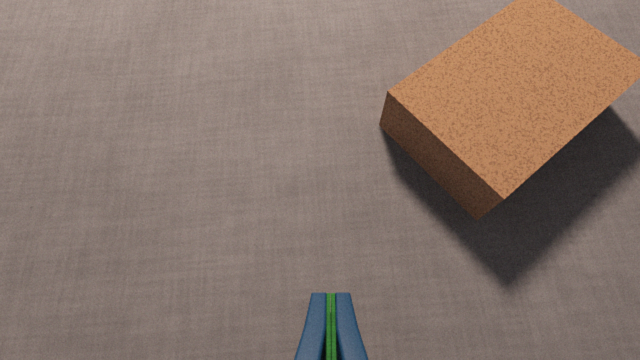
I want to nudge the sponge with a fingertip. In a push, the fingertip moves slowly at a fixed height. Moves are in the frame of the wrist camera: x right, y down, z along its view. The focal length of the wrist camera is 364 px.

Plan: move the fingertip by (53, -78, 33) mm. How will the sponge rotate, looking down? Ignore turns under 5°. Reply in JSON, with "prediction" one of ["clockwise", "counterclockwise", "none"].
{"prediction": "clockwise"}

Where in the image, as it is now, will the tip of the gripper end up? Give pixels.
(438, 123)

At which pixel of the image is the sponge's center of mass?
(506, 97)
